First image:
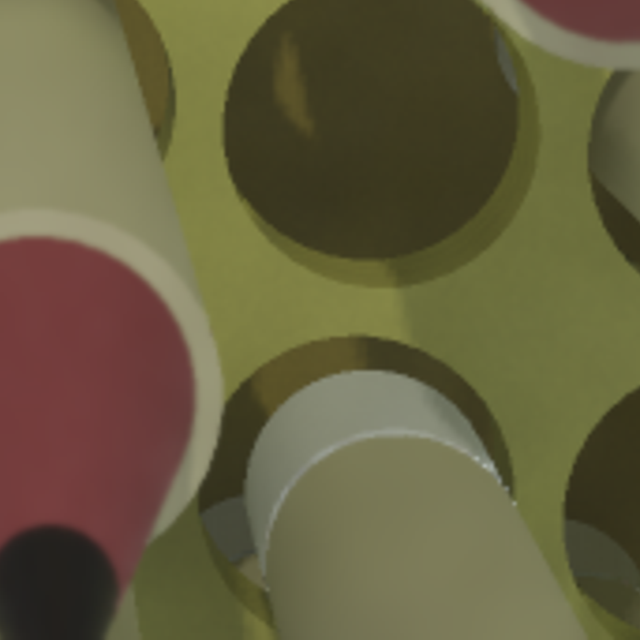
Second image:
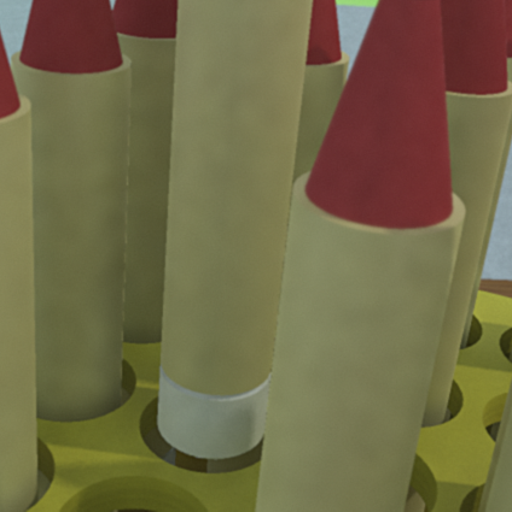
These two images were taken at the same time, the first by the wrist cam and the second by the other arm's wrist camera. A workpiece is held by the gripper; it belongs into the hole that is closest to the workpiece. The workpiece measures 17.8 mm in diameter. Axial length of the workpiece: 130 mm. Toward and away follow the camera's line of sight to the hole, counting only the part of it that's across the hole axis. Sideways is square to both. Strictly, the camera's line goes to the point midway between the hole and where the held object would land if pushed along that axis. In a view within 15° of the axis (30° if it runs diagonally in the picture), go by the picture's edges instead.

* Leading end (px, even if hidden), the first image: (366, 487)
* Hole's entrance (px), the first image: (355, 494)
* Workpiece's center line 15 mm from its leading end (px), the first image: (403, 581)
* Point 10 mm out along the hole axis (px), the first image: (379, 554)
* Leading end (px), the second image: (210, 427)
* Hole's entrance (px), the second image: (208, 425)
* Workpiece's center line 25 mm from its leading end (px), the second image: (221, 296)
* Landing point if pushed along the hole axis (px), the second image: (210, 429)
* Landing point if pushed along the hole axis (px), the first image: (365, 485)

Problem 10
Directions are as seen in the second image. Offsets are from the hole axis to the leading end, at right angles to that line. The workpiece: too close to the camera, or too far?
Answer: Too close

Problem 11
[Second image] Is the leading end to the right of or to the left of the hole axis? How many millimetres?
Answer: 0 mm

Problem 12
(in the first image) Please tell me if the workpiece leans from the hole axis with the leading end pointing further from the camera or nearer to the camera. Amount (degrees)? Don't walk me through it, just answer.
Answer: 0.2° nearer
